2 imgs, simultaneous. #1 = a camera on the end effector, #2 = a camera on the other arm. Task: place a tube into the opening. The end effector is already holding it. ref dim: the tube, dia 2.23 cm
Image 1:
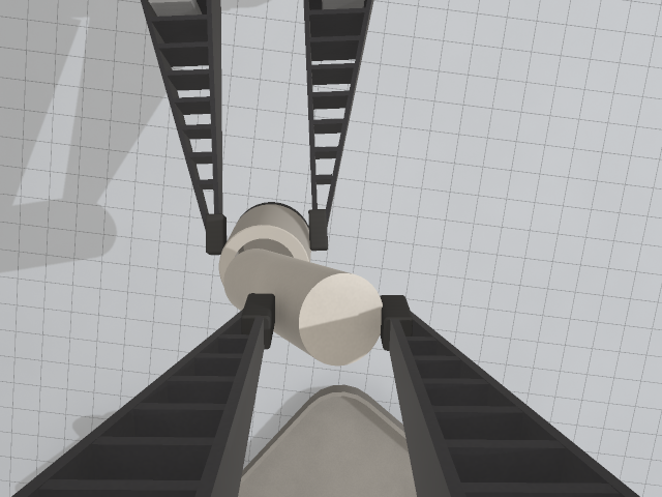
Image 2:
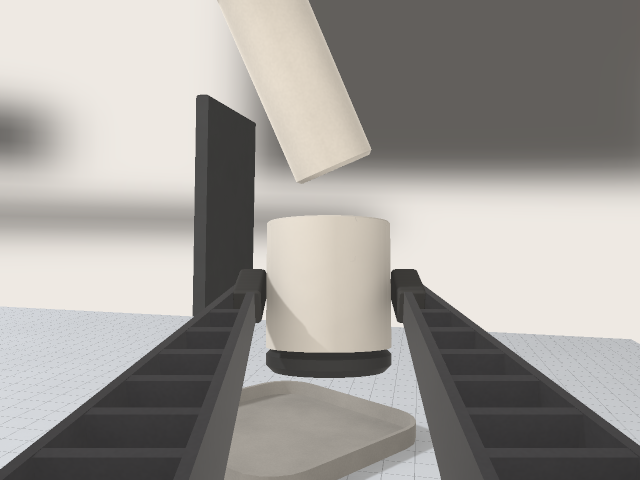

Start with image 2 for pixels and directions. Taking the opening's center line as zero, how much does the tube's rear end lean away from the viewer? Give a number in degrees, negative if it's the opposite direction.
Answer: -11
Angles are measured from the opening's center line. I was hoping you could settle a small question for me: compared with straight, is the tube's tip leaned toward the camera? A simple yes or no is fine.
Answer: No
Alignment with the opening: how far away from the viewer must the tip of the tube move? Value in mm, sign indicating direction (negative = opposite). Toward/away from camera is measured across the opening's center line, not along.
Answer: 1.0
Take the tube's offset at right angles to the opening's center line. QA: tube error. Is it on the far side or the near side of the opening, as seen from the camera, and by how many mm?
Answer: Near side, 1.0 mm
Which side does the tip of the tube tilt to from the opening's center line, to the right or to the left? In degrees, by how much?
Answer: right, 23°
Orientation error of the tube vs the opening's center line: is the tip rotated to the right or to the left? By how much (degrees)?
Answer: right, 23°
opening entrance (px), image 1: (264,269)
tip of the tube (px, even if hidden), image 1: (254,280)
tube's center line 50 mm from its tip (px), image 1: (308,304)
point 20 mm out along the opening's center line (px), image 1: (259,288)
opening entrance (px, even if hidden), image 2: (328,222)
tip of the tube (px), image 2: (335,169)
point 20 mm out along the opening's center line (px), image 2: (328,151)
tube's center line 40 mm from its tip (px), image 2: (276,31)
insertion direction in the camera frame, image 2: [0.00, 1.00, -0.10]
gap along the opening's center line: 14.6 mm
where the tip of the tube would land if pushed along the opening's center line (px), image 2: (335,222)
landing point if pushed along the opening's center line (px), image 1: (259,266)
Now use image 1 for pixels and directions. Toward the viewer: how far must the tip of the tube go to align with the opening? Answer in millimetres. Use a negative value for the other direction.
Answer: -0.3
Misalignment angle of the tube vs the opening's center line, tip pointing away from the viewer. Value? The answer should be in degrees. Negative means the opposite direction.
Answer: 18
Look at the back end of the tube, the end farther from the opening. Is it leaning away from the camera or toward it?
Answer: Toward it
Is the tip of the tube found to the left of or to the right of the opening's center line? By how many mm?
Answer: left, 2.1 mm
